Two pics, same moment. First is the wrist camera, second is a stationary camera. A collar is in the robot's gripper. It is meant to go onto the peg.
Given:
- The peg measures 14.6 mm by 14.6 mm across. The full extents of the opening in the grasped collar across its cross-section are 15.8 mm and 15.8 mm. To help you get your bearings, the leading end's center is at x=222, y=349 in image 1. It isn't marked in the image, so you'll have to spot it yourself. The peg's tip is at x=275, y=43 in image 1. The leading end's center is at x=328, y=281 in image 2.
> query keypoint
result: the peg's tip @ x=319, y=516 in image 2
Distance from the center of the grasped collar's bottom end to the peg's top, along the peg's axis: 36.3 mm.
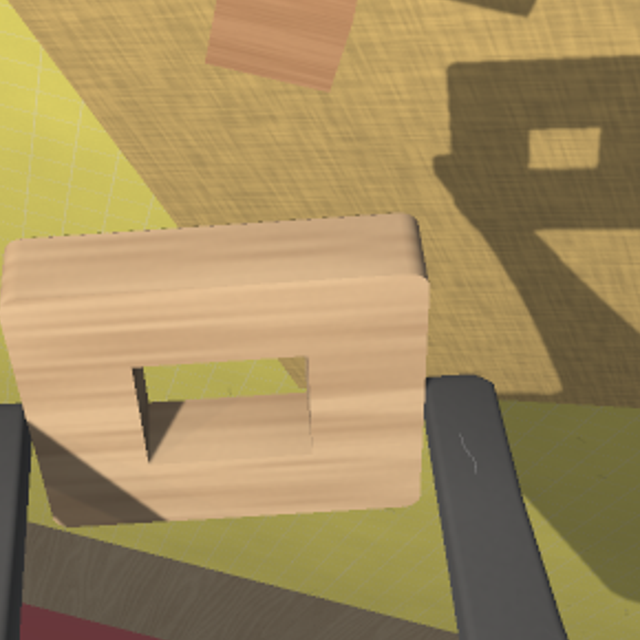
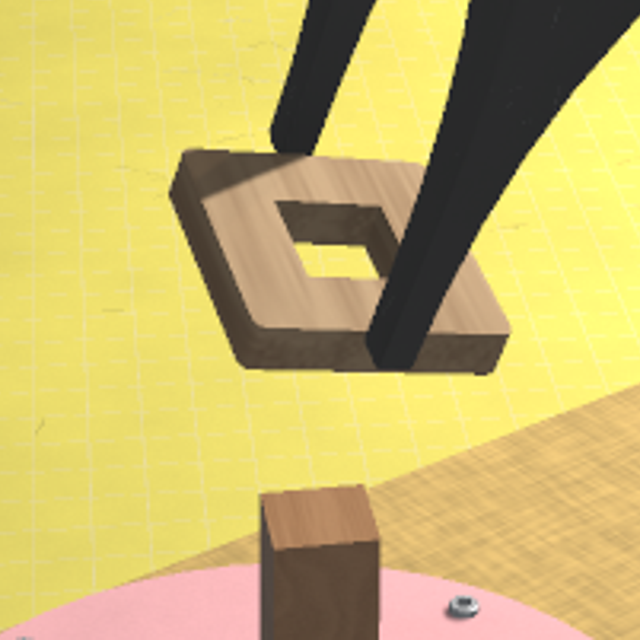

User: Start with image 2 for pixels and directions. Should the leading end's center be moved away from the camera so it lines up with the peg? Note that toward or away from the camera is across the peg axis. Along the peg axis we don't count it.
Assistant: Yes
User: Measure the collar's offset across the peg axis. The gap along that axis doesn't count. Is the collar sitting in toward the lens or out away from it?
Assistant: in
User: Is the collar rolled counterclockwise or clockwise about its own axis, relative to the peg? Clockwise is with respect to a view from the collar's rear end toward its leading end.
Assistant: Counterclockwise
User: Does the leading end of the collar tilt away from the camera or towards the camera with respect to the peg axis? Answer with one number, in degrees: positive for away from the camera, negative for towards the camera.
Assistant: 9.6
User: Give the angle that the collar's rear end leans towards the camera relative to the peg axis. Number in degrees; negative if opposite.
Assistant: 9.6
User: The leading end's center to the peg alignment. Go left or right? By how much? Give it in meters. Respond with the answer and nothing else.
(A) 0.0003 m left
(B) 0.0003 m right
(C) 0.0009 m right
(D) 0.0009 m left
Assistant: D
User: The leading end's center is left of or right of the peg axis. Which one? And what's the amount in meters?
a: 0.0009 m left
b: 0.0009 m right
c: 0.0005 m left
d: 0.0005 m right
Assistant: b
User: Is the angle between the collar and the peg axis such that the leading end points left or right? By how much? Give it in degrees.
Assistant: Left, 17.1 deg
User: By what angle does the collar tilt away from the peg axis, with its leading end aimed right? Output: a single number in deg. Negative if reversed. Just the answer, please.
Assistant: -17.1
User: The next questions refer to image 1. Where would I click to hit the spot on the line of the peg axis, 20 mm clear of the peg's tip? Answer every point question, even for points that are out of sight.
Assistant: x=240, y=201
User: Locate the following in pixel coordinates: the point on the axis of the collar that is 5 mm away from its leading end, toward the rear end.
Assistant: x=224, y=393
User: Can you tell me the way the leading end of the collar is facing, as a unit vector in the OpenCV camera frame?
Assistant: [-0.02, -0.67, 0.74]
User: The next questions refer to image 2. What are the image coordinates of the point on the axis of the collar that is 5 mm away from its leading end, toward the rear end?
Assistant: x=340, y=252
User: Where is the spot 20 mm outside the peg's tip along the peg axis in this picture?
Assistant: x=320, y=386
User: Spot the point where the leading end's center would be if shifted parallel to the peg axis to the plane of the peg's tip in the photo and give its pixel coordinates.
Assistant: x=326, y=520
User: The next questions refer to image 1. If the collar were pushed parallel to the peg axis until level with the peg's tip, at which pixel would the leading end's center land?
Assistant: x=289, y=42
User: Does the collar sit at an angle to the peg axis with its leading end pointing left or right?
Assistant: Left
